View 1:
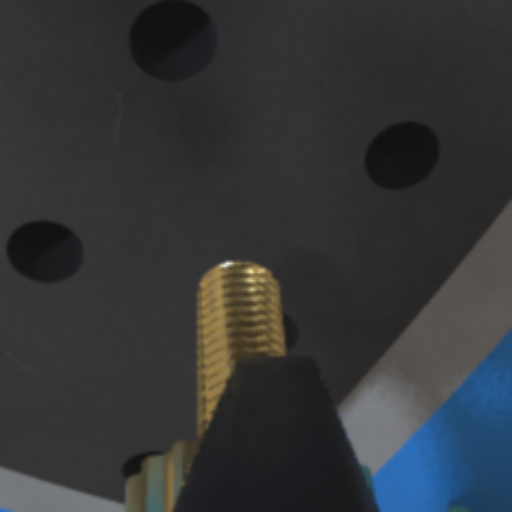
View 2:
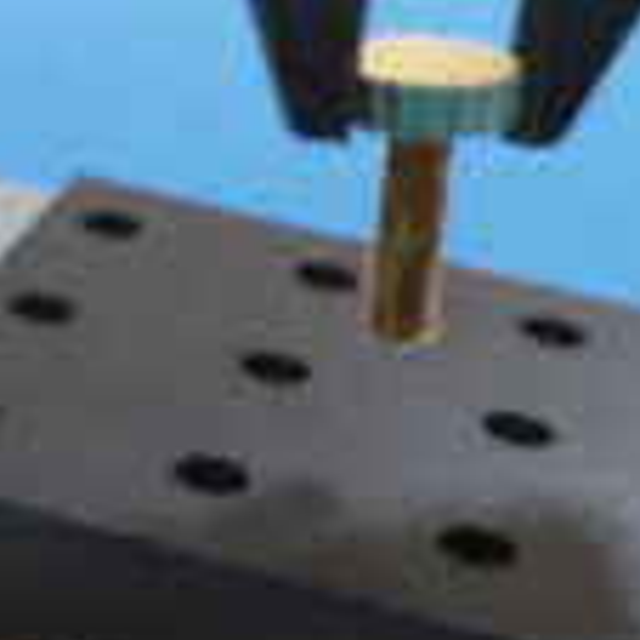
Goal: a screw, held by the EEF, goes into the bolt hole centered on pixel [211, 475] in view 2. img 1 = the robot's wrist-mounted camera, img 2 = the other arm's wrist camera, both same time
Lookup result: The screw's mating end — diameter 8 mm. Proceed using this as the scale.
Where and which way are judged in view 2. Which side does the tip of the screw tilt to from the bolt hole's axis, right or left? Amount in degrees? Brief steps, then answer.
Tip at x=397, y=336
30 mm back along its center line: x=427, y=61
If it were straight, that would be at x=460, y=69
The difference has a component of 33.1 px left
At about 9.79 px/mm, that's 33.1 / 9.79 = 3.4 mm
Its rear end leans asin(3.4 / 30) = 7° that way, so its tip points right
So: Right, 7°
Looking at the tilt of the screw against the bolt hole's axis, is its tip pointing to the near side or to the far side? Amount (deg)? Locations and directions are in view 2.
Near side, 3°
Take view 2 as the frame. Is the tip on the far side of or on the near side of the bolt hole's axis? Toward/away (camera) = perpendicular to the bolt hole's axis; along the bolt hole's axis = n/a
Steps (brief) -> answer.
View 2: tip at x=397, y=336, bolt hole at x=211, y=475
View 1: tip at x=238, y=287, bolt hole at x=263, y=337
Let g be the gap along the axis, d the offset away from view 2's camera, and s the offset to the right in view 2
s ≈ 16.8 mm
In view 2 it looks 18.5 mm out along the axis: 0.88 g + 0.47 d - 0.02 s = 18.5
In view 1 it looks -1.3 mm across the axis (right is positive): -0.82 d + 0.57 s = -1.3
Solving: g = 14.3 mm, d = 13.3 mm
So: Far side
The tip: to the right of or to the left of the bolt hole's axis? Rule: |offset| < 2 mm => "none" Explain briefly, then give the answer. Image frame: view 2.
Tip at x=397, y=336, bolt hole at x=211, y=475
Gap along the axis ≈ 14.3 mm
Pushed straight in, it lands at x=369, y=451
Its miss has a component of 149.8 px right
Scale that way ≈ 8.94 px/mm
Offset = 149.8 / 8.94 = 16.8 mm
So: Right
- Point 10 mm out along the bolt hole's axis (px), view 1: x=277, y=393
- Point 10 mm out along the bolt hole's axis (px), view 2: x=226, y=394
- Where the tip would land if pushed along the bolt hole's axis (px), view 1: x=221, y=207
